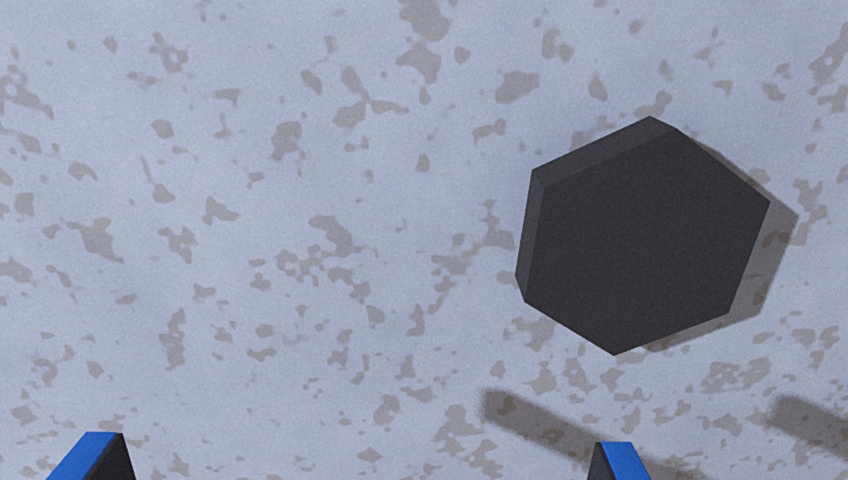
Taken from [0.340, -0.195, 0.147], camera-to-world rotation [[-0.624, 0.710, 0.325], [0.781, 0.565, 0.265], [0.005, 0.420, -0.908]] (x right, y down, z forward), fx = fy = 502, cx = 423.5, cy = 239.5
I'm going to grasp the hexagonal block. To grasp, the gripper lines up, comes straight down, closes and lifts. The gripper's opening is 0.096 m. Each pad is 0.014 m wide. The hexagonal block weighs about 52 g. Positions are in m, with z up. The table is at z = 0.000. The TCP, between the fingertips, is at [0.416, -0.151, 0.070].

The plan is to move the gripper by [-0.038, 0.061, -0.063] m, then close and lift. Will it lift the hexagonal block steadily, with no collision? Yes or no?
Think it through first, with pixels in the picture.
Open fingertips: [454, 319] and [741, 326]
Their height above the table: 0.007 m
Way in: clear.
The fingers overlap it by 0.010 m from their tips.
They only catch its edge, so the first finger pushes it aside.
Answer: No
